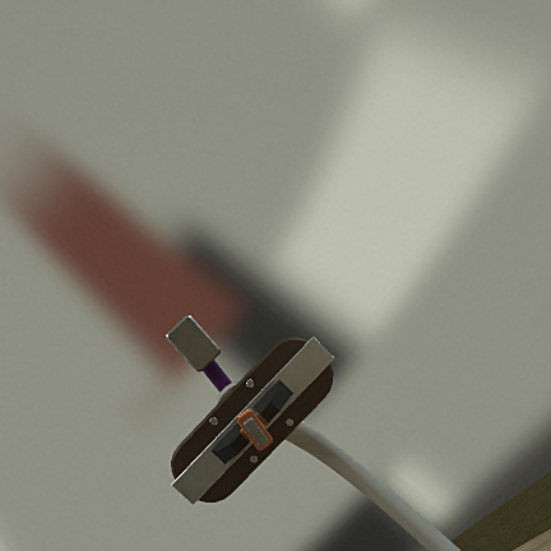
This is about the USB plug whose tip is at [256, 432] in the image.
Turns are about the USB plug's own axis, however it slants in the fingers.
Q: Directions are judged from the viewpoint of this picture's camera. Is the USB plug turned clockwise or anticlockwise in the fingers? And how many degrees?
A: Clockwise, 10°
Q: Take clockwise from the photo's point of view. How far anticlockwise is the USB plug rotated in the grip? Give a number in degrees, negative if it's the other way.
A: -10
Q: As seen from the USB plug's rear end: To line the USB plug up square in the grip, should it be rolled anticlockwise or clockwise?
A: Clockwise
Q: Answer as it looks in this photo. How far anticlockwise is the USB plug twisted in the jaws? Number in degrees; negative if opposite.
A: -10
